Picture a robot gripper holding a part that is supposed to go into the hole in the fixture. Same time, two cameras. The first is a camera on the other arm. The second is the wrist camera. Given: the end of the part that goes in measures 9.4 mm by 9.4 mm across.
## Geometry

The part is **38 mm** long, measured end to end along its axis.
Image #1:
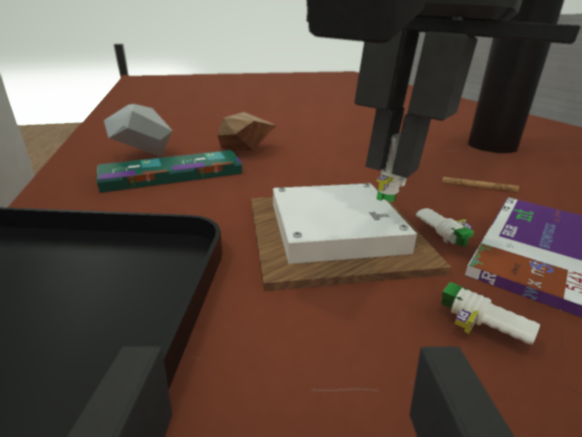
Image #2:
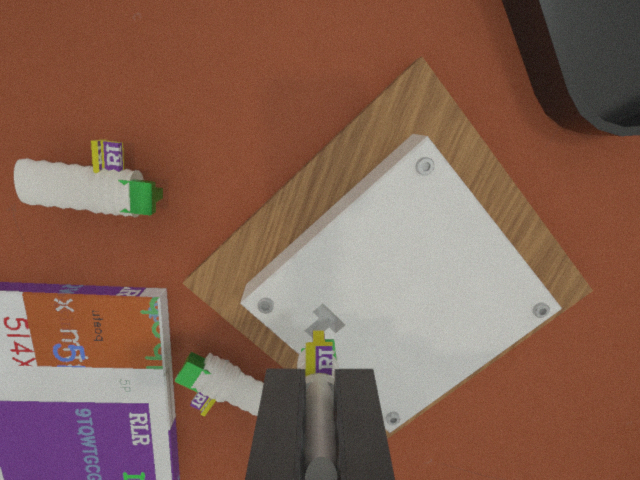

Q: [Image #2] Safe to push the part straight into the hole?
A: Not yet. Twist the part 43 degrees counterclockwise, as seen from its back end. Shift the part 2 mm right and 2 mm to the near side. Then guide it straight in.
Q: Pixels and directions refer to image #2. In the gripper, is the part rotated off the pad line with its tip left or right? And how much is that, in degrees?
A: 1 degree left
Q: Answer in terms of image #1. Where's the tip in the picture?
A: x=386, y=199
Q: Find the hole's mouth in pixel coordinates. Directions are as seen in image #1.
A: x=379, y=215
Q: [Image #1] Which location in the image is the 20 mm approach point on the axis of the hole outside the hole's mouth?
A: x=384, y=184
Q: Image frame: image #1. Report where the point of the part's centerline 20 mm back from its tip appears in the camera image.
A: x=392, y=167
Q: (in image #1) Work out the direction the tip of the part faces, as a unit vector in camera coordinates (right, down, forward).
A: [-0.05, 0.89, 0.46]
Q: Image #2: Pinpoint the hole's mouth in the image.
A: x=321, y=324
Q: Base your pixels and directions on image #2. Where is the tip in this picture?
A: x=317, y=352
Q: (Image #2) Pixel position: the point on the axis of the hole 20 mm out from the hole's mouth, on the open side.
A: x=326, y=366
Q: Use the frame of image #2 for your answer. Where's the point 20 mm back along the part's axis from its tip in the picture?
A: x=319, y=407
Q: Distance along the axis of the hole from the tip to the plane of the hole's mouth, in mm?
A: 10 mm
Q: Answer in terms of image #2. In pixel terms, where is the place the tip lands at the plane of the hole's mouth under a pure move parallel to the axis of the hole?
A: x=316, y=332
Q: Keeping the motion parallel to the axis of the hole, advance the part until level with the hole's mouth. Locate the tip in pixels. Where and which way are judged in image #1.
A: x=384, y=214
